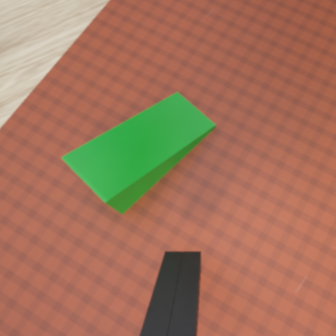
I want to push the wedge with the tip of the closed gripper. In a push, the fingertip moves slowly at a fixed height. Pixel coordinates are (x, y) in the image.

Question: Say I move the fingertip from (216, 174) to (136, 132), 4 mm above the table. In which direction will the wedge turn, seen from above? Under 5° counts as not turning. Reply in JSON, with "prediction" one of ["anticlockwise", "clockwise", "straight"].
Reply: {"prediction": "anticlockwise"}
